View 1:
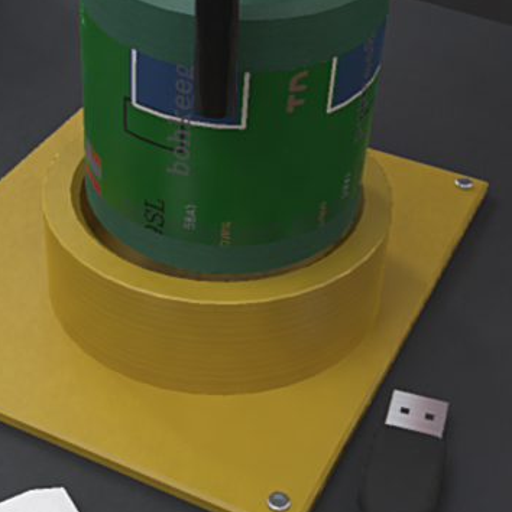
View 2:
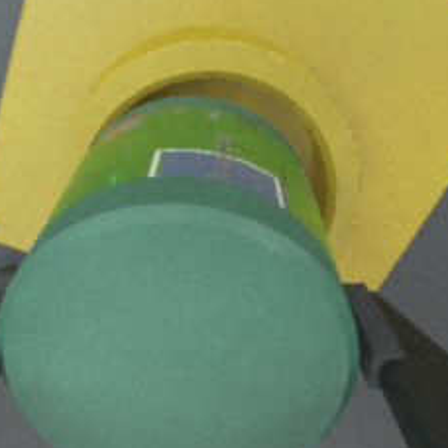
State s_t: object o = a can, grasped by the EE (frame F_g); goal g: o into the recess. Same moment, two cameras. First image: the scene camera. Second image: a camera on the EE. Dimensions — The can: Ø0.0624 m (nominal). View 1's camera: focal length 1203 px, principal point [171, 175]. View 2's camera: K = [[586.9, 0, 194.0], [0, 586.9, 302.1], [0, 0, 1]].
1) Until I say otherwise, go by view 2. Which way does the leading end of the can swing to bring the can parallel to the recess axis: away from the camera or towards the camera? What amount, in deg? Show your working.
If it were straight, the can would be seen about 24° from end-on
It's seen about 25° from end-on
Its tail end leans 25 - 24 = 1° away from the camera, so its leading end points towards the camera
=> 1° away
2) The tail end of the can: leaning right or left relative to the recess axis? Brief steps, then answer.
Leading end at [192, 215]
50 mm back along its center line: [180, 325]
If it were straight, that would be at [194, 321]
The difference has a component of 14.6 px left
At about 5.21 px/mm, that's 14.6 / 5.21 = 2.8 mm
Its tail end leans asin(2.8 / 50) = 3° that way, so its leading end points right
=> left
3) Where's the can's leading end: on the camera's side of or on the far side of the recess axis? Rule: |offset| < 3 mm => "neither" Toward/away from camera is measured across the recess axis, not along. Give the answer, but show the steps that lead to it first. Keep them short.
View 2: leading end at [192, 215], recess at [208, 206]
View 1: leading end at [222, 187], recess at [217, 187]
Let g be the gap along the axis, d the offset away from view 2's camera, and s the offset to the right in view 2
s ≈ -4.4 mm
In view 2 it looks 2.1 mm out along the axis: 0.39 g + 0.92 d + 0.03 s = 2.1
In view 1 it looks 0.0 mm out along the axis: 0.81 g + 0.01 d + 0.59 s = 0.0
Solving: g = 3.2 mm, d = 1.1 mm
=> neither
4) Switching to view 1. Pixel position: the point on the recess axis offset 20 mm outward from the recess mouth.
[219, 114]
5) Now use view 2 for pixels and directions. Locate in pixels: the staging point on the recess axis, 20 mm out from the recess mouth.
[210, 239]
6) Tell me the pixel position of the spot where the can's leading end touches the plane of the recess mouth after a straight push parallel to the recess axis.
[192, 210]
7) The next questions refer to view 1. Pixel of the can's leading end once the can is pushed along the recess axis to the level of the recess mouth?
[221, 198]
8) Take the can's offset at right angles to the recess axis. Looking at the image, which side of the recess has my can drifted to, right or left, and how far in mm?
Right, 1.1 mm
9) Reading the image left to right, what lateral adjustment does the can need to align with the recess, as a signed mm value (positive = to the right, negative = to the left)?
-1.1 mm
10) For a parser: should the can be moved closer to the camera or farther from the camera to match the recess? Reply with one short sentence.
It should be moved farther from the camera.
